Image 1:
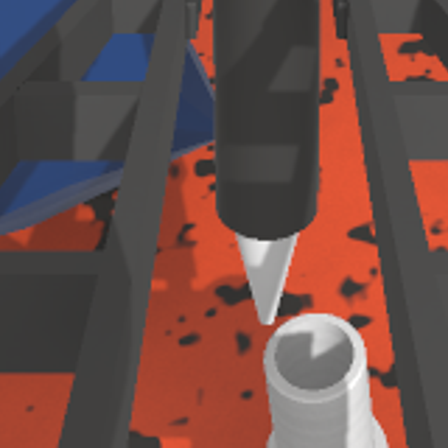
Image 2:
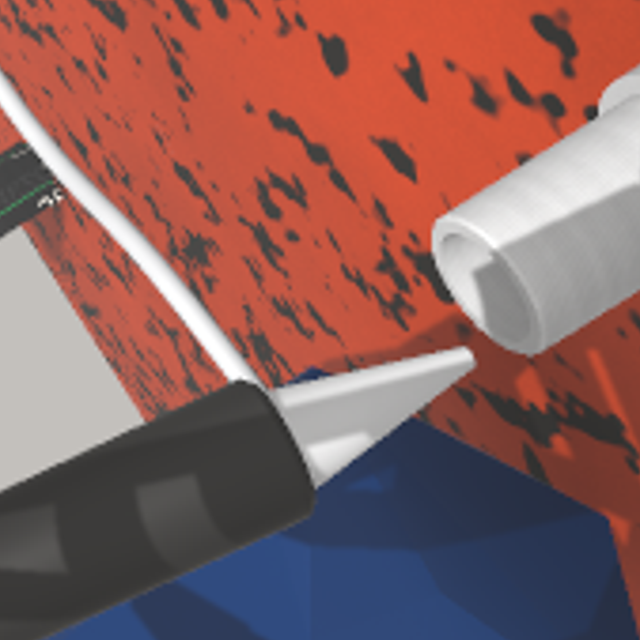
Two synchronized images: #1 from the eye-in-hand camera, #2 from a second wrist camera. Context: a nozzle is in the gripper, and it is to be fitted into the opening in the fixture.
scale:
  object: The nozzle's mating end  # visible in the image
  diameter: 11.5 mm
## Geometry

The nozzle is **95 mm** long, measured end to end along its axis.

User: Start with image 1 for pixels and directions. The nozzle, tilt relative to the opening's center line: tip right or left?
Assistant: left
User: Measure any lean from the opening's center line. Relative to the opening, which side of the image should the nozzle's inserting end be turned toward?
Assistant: Right
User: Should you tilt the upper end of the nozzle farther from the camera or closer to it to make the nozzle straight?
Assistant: closer
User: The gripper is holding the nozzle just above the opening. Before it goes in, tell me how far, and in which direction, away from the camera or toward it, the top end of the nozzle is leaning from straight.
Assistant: 4 degrees, away from the camera
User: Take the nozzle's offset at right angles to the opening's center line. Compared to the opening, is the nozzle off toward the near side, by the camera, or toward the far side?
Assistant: Toward the far side, 5.4 mm.
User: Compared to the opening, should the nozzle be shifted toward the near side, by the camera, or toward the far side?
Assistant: Toward the near side, 5.4 mm.
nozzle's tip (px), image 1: [266, 319]
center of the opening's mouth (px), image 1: [314, 354]
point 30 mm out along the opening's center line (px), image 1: [294, 196]
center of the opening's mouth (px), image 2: [483, 288]
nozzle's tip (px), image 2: [468, 356]
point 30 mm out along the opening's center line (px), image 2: [216, 457]
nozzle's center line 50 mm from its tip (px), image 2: [16, 567]
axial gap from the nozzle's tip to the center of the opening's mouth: 0.25 cm
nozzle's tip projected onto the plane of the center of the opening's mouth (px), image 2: [490, 343]
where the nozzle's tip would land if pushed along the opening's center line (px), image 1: [268, 331]
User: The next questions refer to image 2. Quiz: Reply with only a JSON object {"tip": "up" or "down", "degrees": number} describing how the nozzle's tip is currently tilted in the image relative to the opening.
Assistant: {"tip": "down", "degrees": 7}
